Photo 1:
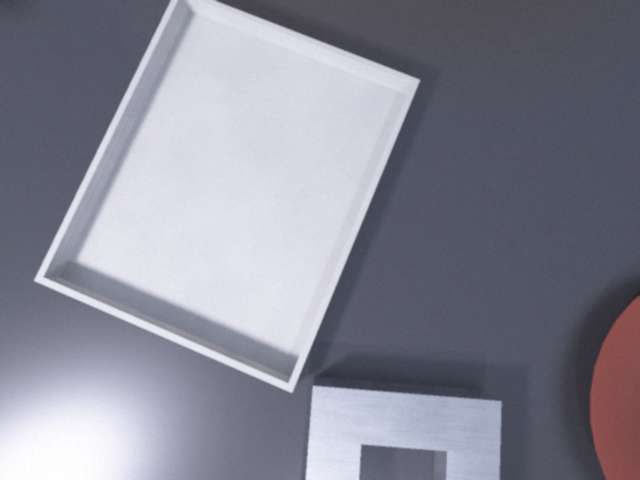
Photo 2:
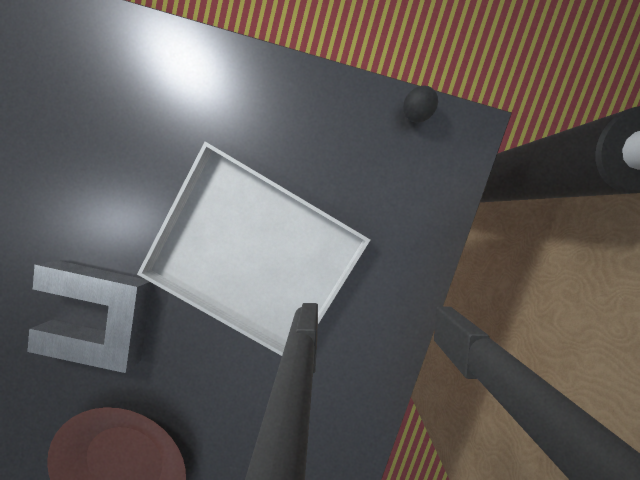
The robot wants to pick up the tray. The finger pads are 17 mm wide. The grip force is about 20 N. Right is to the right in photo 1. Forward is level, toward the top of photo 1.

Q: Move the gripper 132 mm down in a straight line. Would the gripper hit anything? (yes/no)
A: no
